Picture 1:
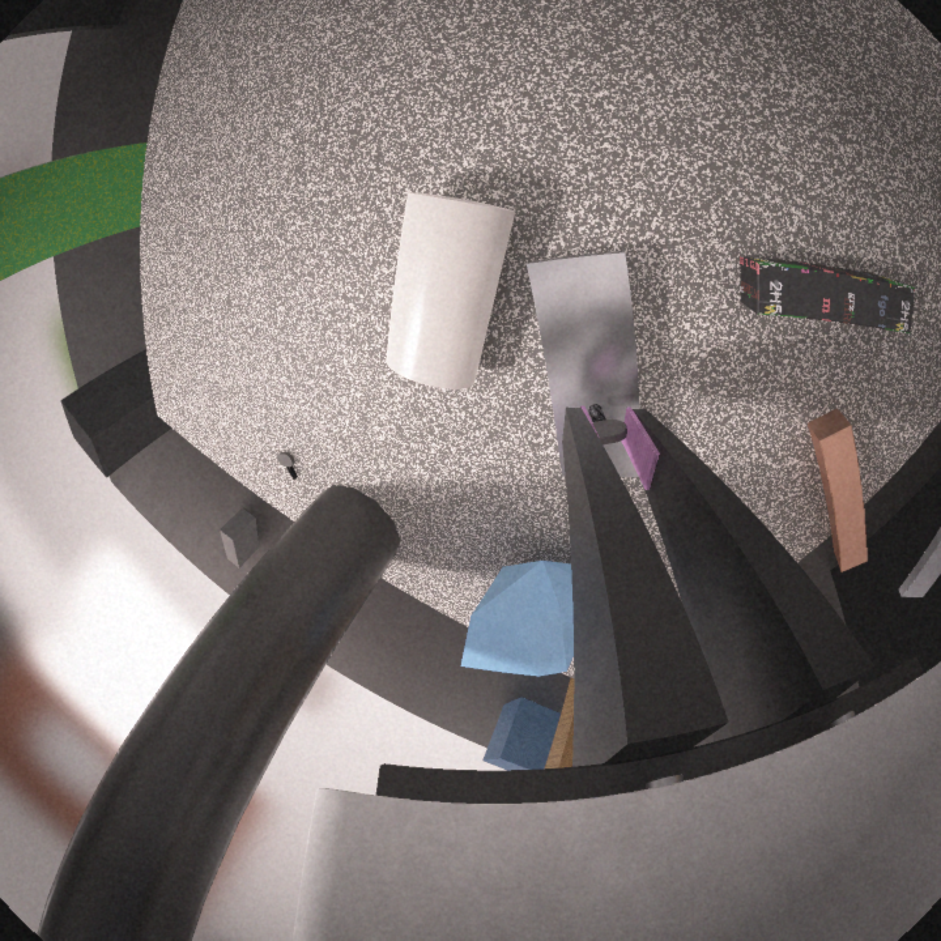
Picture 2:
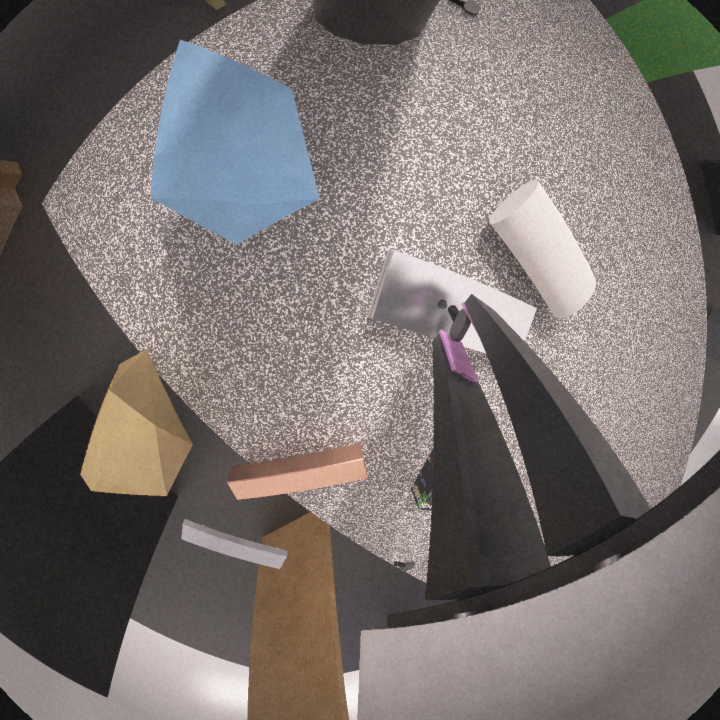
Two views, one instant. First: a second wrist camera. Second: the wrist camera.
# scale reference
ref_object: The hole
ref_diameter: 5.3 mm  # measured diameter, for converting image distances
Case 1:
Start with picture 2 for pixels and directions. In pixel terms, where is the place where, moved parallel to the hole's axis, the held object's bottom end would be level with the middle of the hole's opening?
(447, 306)
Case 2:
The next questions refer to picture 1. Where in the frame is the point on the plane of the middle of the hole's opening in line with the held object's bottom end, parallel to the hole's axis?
(595, 402)
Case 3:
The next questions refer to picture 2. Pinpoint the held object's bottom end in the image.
(452, 309)
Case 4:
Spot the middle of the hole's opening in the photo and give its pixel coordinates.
(442, 304)
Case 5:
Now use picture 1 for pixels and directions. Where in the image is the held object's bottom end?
(594, 409)
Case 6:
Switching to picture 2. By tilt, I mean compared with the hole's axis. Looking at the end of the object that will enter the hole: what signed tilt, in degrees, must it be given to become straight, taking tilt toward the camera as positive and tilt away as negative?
2°
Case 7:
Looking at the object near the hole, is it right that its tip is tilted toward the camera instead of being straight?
No
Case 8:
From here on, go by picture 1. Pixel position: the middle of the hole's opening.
(595, 410)
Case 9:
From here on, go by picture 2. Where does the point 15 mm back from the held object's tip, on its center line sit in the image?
(459, 324)
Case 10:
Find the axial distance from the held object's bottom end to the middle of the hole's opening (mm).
6.2
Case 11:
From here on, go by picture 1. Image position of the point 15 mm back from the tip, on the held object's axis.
(604, 429)
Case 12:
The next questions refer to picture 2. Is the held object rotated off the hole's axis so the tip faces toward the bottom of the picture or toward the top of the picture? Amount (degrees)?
18° up
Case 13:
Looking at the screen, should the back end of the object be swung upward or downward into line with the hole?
upward
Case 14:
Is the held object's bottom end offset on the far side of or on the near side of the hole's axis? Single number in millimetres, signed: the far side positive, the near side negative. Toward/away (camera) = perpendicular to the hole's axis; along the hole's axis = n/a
3.2
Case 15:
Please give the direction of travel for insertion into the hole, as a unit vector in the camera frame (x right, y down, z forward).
[-0.12, -0.34, 0.93]
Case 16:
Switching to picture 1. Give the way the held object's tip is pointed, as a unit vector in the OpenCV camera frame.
[0.04, -0.59, 0.81]
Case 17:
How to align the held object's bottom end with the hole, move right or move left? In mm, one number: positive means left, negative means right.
-0.6
